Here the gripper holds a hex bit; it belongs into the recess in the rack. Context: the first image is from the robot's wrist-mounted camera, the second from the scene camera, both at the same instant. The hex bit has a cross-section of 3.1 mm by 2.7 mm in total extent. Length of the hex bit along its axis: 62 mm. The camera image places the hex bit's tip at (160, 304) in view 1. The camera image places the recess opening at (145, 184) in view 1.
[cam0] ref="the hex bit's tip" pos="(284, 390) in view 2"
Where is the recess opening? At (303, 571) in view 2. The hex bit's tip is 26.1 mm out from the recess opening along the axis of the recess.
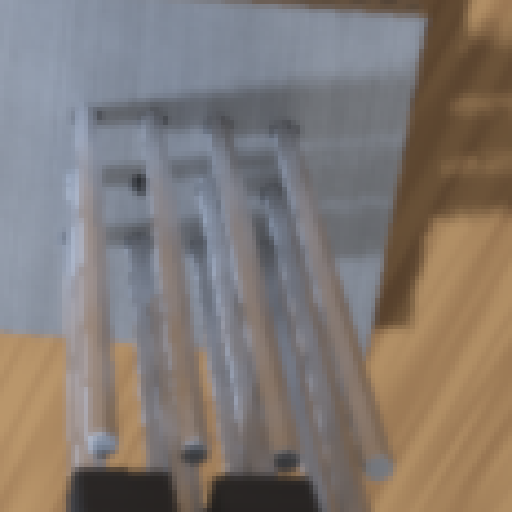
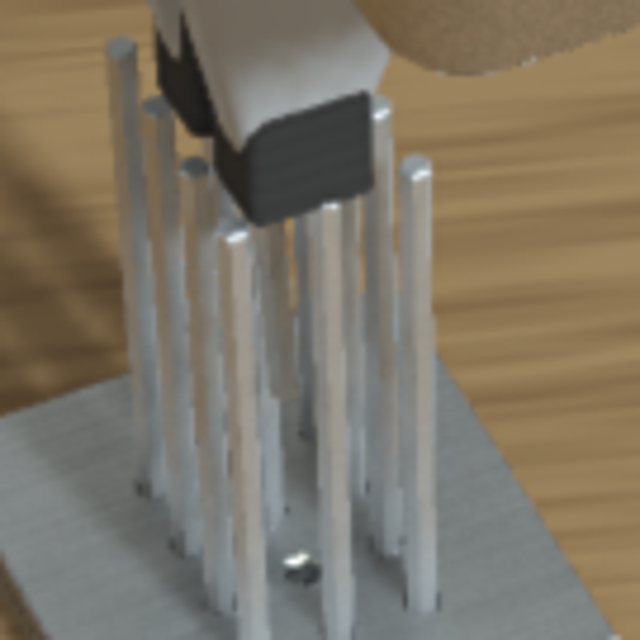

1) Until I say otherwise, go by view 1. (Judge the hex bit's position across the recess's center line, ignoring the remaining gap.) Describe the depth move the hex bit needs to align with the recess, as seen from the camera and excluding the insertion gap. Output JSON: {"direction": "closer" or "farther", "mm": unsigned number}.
{"direction": "farther", "mm": 1}

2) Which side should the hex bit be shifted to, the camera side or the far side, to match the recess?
The far side, 1 mm.

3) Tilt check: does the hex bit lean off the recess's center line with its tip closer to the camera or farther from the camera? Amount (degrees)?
Farther, 2°

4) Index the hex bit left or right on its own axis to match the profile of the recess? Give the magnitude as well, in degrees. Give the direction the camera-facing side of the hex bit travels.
Hard to tell from this view: probably between 6° left and 36° right. A closer look or another angle would help.

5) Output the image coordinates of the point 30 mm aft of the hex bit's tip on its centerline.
(186, 493)

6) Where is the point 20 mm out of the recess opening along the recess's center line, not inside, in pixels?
(155, 279)

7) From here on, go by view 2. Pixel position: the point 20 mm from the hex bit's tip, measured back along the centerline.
(270, 240)

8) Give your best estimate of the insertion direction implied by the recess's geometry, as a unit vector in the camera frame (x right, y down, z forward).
[0.00, 0.56, 0.83]

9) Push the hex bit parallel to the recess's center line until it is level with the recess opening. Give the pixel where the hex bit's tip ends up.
(293, 575)

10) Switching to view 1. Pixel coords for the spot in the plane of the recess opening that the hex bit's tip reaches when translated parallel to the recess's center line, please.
(146, 177)
